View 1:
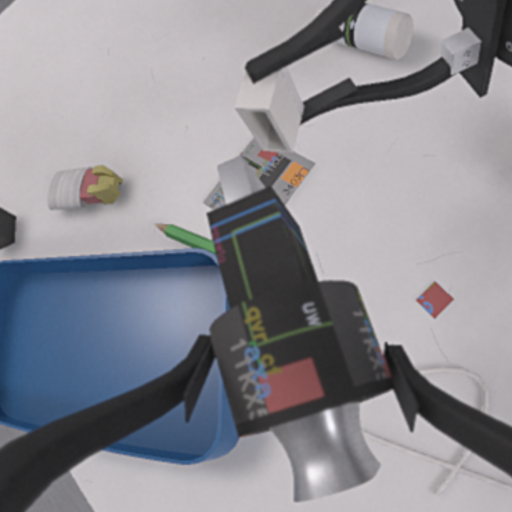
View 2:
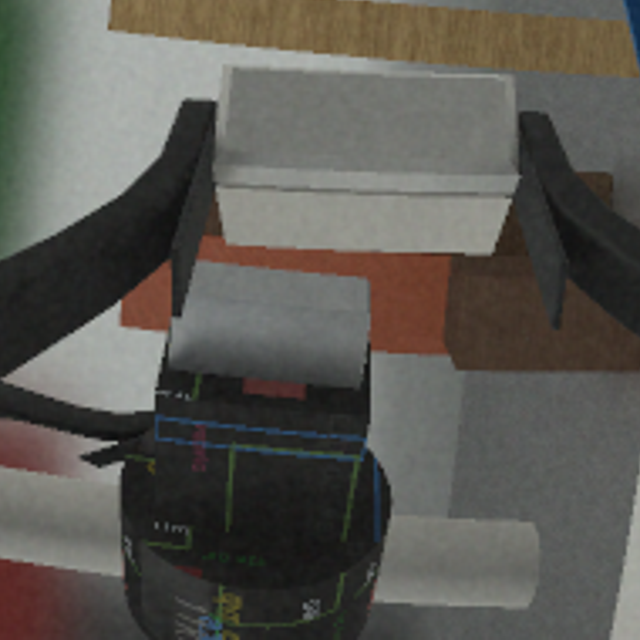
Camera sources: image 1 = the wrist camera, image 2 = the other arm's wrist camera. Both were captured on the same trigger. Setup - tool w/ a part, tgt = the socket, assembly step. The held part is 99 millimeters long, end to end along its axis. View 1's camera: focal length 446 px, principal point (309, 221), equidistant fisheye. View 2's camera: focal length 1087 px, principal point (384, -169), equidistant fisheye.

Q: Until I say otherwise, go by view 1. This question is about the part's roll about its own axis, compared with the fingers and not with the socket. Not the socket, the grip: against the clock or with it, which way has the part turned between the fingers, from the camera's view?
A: against
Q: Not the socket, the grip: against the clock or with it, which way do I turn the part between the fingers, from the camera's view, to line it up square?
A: with
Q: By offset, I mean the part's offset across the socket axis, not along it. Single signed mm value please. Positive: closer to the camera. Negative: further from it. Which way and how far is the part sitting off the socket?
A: 11.9
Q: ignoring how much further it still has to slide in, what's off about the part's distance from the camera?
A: it's too close
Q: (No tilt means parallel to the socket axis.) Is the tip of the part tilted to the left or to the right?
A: The tip is tilted to the left.
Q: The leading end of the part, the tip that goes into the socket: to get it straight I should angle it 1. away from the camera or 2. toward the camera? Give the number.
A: 2
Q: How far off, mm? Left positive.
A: 2.7 mm
